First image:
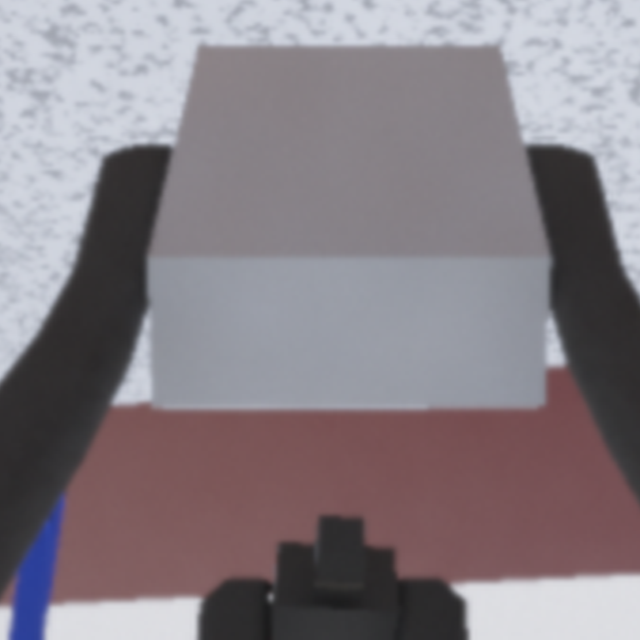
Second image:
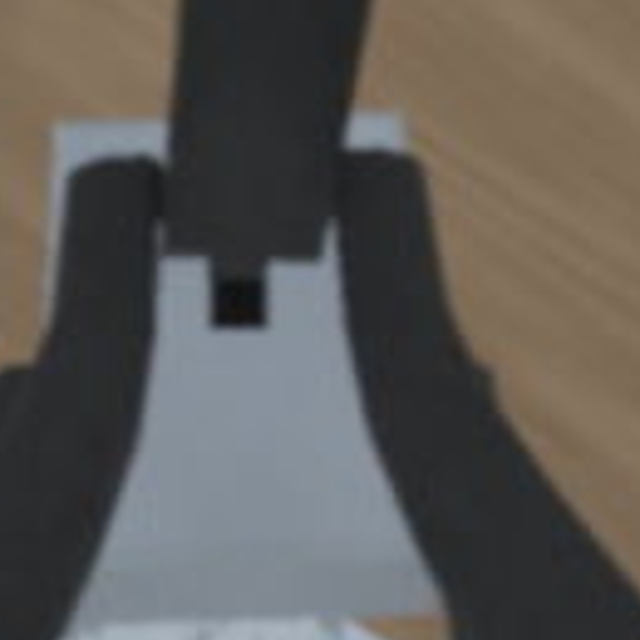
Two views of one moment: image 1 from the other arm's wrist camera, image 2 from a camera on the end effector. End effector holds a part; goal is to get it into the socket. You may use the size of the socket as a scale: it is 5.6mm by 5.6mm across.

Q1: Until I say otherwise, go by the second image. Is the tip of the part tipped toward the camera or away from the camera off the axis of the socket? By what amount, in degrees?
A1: Toward, 4°

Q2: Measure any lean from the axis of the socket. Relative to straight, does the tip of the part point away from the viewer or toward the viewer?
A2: toward

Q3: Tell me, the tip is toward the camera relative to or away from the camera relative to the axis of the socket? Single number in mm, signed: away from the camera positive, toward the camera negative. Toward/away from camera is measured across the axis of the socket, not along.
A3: -7.6

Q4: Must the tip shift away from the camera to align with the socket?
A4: Yes
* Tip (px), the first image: [341, 534]
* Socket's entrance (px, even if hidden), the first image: [344, 269]
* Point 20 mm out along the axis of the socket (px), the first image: [343, 436]
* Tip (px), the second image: [236, 251]
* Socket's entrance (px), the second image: [238, 300]
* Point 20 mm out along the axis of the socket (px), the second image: [234, 197]
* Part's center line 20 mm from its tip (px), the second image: [256, 108]
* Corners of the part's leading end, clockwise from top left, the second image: [206, 223], [266, 225], [267, 280], [206, 278]
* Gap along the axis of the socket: 25.5 mm
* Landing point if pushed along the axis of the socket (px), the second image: [241, 381]
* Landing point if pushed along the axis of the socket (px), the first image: [343, 314]
